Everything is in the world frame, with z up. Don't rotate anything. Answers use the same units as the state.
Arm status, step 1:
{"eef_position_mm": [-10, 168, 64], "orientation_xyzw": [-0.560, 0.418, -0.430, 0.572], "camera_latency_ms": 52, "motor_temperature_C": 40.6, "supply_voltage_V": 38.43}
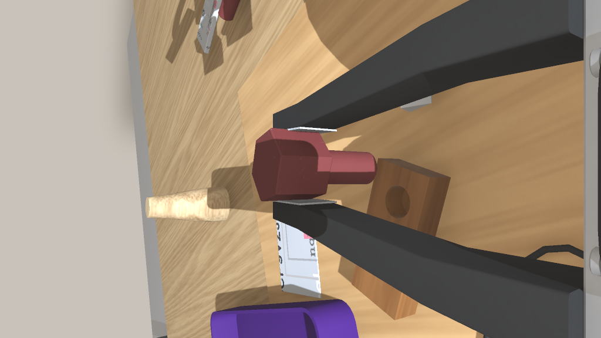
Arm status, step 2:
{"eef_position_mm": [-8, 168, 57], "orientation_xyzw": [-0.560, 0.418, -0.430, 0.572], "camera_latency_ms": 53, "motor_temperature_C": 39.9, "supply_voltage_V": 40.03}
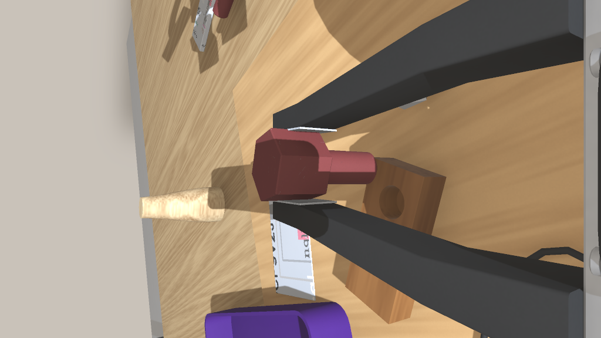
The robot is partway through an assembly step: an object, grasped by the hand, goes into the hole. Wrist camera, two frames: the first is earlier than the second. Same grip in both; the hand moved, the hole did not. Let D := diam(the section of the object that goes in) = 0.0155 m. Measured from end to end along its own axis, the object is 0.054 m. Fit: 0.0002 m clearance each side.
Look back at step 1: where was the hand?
[-10, 168, 64]
